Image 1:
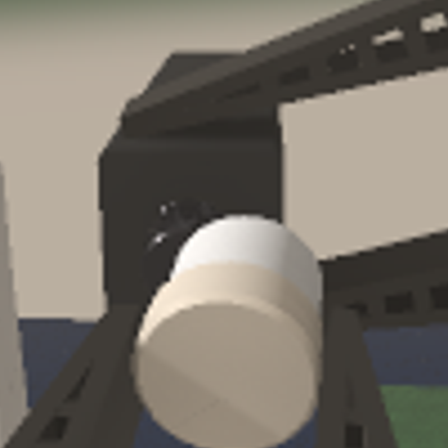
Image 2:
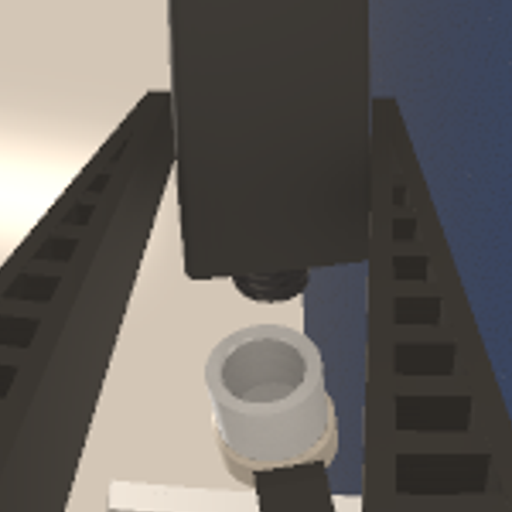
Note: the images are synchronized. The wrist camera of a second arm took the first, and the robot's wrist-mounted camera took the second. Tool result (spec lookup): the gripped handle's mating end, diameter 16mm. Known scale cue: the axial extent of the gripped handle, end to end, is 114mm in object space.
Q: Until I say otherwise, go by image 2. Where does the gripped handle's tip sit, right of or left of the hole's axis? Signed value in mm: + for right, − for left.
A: 4.8
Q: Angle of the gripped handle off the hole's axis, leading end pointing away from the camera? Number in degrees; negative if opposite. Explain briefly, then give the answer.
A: If it were straight, the gripped handle would be seen about 44° from end-on
It's seen about 49° from end-on
Its back end leans 49 - 44 = 5° away from the camera, so its leading end points toward the camera
Final answer: -5
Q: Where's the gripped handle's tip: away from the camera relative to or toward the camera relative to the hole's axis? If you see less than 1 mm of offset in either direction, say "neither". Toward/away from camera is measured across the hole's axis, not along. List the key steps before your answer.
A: Image 2: leading end at (271, 279), hole at (263, 368)
Image 1: leading end at (185, 272), hole at (248, 283)
Let g be the gap along the axis, d the offset away from image 2's camera, and s the offset to the right in image 2
s ≈ 4.8 mm
In image 2 it looks 17.5 mm out along the axis: 0.63 g + 0.78 d - 0.02 s = 17.5
In image 1 it looks -10.9 mm across the axis (right is positive): -0.97 d + 0.24 s = -10.9
Solving: g = 12.5 mm, d = 12.4 mm
Final answer: Away
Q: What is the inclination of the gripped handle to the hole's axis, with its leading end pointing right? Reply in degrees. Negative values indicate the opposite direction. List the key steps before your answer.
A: Leading end at (271, 279)
50 mm back along its center line: (262, 58)
If it were straight, that would be at (240, 73)
The difference has a component of 24.5 px right
At about 5.83 px/mm, that's 24.5 / 5.83 = 4.2 mm
Its back end leans asin(4.2 / 50) = 5° that way, so its leading end points left
Final answer: -5
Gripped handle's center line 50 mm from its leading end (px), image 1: (204, 180)
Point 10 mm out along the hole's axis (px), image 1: (255, 255)
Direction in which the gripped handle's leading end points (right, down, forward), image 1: [0.05, 0.31, -0.95]
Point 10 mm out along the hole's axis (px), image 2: (256, 336)
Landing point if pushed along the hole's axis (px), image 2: (277, 319)
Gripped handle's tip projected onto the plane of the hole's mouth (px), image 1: (173, 307)
